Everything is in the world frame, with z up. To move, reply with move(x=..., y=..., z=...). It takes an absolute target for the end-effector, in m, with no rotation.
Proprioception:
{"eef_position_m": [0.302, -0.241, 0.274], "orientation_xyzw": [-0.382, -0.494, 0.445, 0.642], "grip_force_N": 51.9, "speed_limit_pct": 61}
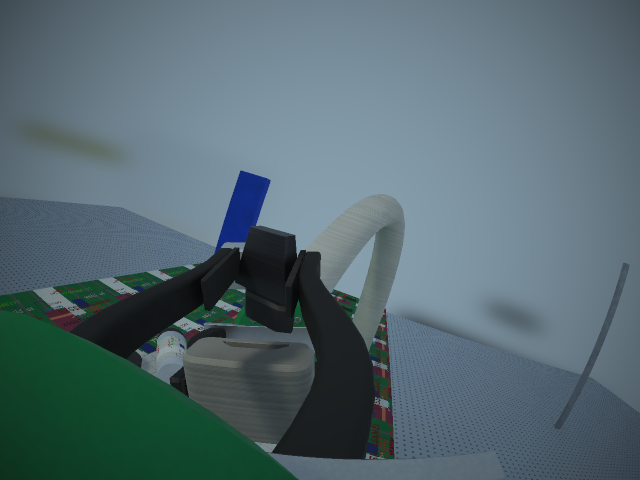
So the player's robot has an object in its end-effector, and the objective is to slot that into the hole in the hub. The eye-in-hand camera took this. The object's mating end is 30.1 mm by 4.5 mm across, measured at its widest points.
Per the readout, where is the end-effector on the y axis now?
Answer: -0.241
